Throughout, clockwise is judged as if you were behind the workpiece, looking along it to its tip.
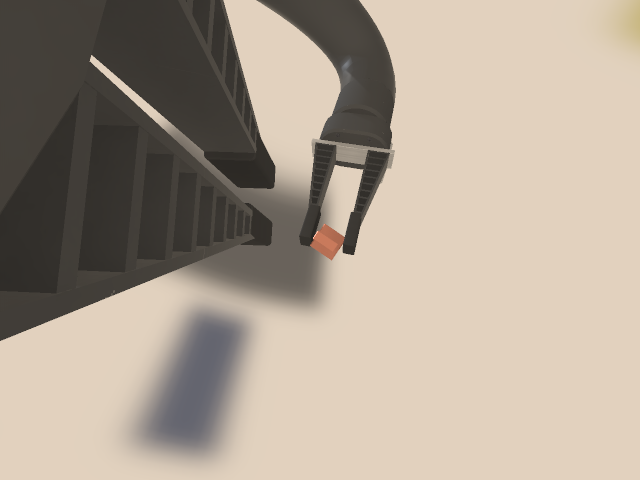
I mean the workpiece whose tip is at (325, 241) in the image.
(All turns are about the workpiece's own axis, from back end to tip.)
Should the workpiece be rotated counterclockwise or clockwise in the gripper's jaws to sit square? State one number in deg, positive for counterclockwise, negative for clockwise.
-23
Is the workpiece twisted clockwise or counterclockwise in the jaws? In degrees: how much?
counterclockwise, 23°
